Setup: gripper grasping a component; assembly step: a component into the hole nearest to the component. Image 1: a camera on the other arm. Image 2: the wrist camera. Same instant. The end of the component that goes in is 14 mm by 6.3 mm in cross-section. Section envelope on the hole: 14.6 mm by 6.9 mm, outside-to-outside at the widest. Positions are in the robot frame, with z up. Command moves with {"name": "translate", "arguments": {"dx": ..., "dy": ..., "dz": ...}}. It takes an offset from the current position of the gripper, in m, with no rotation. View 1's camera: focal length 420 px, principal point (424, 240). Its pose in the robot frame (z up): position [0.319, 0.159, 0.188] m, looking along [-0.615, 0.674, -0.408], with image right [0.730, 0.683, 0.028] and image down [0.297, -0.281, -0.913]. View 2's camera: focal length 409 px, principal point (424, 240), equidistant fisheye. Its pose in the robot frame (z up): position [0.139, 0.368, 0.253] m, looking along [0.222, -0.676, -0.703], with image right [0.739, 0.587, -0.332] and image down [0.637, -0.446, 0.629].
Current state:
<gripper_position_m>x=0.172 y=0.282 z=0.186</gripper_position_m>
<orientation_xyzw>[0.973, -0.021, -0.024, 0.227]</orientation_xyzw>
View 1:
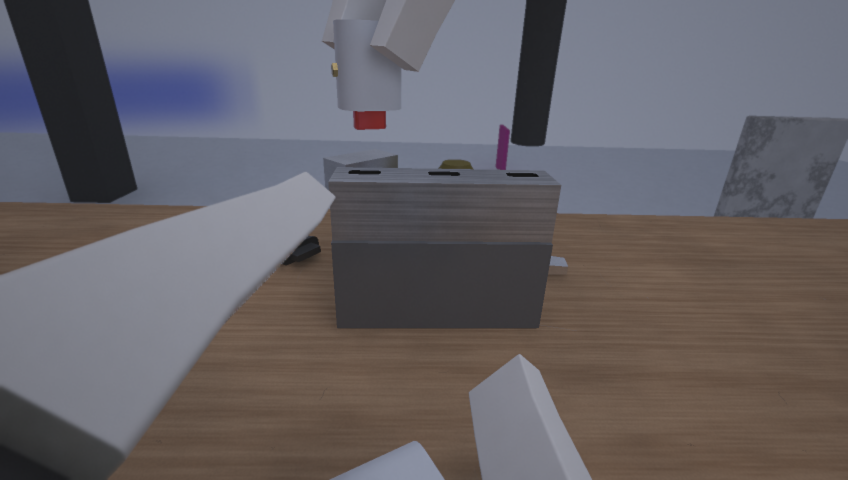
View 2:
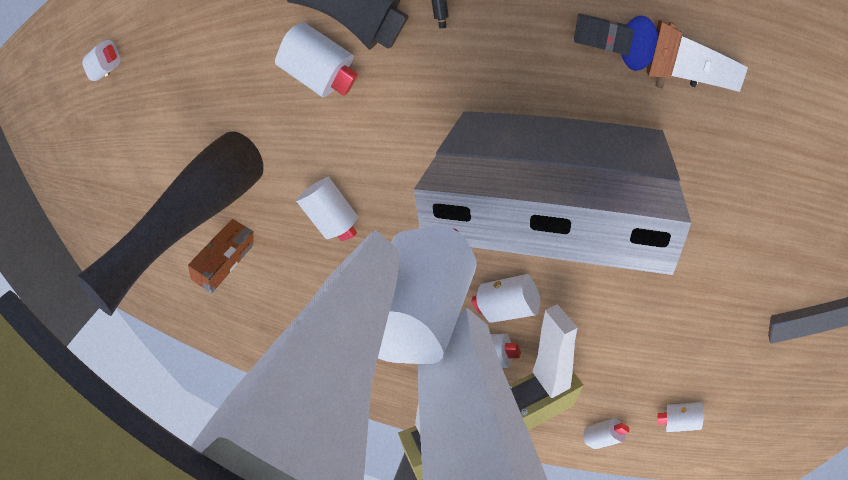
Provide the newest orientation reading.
[0.973, -0.021, -0.024, 0.227]
